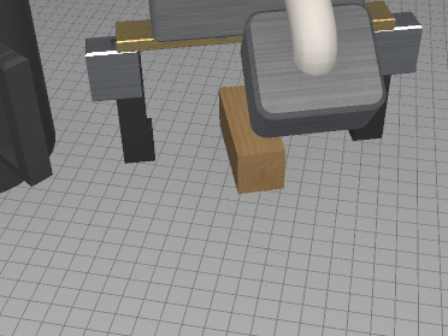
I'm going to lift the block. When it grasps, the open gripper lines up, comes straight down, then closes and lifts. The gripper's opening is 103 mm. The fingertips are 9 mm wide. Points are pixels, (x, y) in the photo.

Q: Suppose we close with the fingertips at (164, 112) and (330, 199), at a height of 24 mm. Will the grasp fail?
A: Yes
